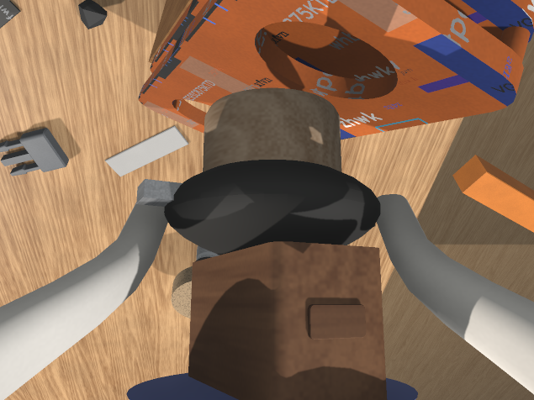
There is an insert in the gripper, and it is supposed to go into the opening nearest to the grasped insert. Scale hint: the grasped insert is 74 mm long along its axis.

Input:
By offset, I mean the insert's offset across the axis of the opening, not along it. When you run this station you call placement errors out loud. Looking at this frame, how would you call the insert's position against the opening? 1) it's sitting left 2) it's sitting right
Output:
1

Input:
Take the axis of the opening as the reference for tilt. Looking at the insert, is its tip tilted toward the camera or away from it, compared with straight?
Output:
away

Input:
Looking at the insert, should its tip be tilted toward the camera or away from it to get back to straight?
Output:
toward

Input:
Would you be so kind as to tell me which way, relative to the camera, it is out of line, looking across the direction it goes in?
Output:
Away from the camera

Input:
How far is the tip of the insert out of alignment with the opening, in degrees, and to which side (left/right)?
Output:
18 degrees, left

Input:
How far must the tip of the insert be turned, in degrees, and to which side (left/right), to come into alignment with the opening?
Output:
18 degrees, right

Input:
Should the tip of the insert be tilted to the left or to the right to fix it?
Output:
The tip should be tilted to the right.
